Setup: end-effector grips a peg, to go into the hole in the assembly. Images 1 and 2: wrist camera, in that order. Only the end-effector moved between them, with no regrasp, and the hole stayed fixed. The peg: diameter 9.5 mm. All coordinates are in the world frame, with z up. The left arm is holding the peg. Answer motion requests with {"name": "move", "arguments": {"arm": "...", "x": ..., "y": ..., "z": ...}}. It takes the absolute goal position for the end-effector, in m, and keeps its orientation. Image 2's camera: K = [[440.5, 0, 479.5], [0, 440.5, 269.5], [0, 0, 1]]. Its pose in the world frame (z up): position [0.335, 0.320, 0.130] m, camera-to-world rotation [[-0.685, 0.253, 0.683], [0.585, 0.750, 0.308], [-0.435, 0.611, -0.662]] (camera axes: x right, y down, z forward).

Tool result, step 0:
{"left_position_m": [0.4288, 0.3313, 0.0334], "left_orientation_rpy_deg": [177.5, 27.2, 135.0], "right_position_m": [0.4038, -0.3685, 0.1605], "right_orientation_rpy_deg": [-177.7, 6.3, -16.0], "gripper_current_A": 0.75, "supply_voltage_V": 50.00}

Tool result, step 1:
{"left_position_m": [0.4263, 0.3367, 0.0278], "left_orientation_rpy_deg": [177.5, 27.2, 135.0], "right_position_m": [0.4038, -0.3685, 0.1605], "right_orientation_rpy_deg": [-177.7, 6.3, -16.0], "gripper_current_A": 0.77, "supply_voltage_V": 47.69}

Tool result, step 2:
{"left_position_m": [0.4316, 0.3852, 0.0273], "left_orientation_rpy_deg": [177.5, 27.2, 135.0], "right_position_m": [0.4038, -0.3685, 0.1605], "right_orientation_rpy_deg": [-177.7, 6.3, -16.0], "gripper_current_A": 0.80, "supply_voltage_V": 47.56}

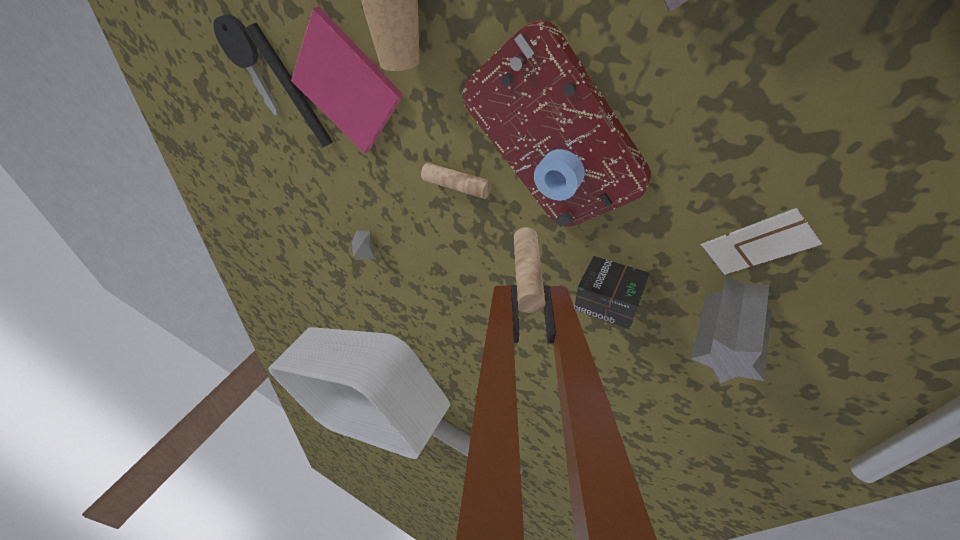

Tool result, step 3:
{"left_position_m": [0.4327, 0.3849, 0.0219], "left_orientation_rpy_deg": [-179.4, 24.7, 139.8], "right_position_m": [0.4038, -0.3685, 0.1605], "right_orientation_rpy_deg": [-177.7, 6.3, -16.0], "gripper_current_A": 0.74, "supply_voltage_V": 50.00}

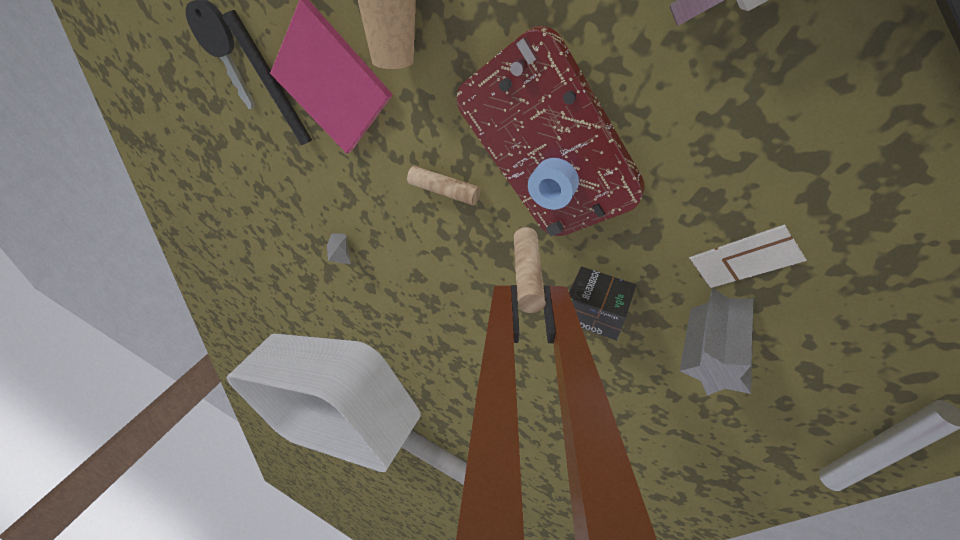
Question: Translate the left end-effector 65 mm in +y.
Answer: {"name": "move", "arguments": {"arm": "left", "x": 0.4327, "y": 0.4499, "z": 0.0219}}
